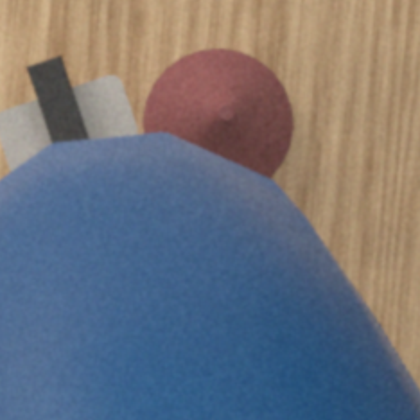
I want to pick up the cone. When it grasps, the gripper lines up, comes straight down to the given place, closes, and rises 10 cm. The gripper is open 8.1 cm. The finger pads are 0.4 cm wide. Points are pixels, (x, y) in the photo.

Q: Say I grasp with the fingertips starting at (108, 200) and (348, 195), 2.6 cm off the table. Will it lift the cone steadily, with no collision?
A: No.
